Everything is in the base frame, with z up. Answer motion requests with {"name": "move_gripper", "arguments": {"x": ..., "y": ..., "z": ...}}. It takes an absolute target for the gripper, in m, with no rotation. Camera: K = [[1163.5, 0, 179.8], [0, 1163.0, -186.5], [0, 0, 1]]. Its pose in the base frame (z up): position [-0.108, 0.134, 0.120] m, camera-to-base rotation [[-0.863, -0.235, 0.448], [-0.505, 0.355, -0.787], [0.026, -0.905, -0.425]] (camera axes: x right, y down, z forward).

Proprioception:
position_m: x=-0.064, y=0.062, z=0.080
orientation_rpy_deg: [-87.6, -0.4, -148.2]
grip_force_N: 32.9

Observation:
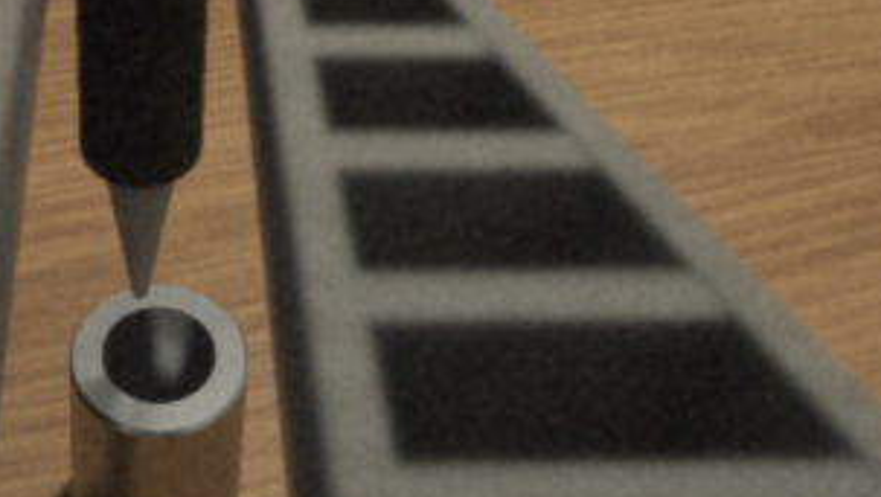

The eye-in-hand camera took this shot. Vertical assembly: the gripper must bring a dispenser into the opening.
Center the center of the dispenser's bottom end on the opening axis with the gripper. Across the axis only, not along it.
{"name": "move_gripper", "arguments": {"x": -0.066, "y": 0.061, "z": 0.080}}
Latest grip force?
32.9 N
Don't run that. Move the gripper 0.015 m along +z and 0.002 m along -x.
{"name": "move_gripper", "arguments": {"x": -0.066, "y": 0.062, "z": 0.095}}
